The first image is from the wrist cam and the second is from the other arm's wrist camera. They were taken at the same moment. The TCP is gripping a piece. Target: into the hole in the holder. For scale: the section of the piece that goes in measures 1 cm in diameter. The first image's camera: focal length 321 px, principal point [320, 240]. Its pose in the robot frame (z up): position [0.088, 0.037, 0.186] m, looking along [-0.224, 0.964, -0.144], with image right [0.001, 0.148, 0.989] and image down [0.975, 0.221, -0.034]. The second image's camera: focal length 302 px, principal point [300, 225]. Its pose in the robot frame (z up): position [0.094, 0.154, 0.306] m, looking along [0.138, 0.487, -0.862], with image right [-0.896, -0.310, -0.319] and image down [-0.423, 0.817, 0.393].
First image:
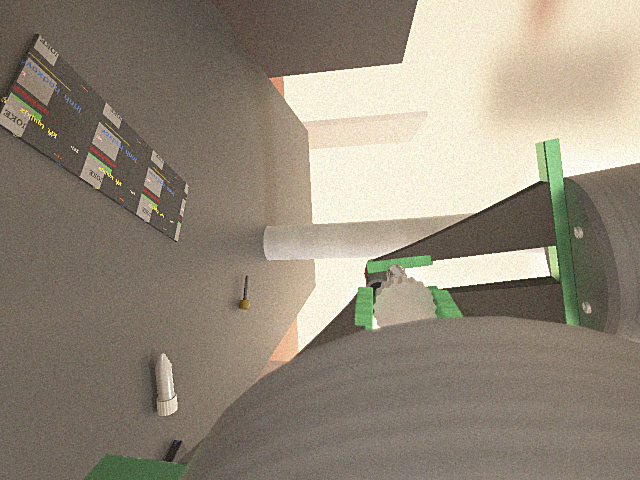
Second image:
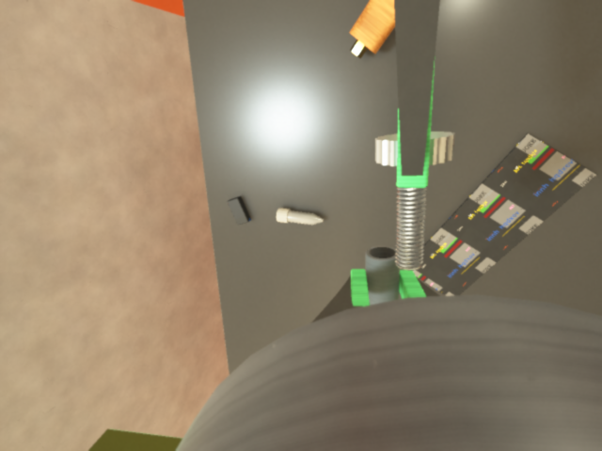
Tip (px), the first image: [395, 272]
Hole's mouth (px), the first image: [378, 291]
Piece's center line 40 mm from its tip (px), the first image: [402, 304]
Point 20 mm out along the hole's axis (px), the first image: [379, 307]
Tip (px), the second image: [408, 264]
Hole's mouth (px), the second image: [382, 252]
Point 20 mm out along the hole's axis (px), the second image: [382, 206]
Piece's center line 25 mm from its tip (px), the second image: [411, 201]
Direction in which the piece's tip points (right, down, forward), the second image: [0.09, 0.93, 0.36]
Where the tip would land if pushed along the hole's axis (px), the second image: [408, 264]
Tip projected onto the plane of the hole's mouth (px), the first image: [395, 272]
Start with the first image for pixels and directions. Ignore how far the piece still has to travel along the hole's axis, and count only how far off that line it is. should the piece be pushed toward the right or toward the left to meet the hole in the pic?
toward the left
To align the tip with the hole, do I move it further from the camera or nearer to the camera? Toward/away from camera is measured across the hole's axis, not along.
Further
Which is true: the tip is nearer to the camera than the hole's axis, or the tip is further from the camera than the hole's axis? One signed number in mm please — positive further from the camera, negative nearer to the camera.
-10
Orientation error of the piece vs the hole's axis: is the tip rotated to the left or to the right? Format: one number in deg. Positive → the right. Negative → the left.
-0.2
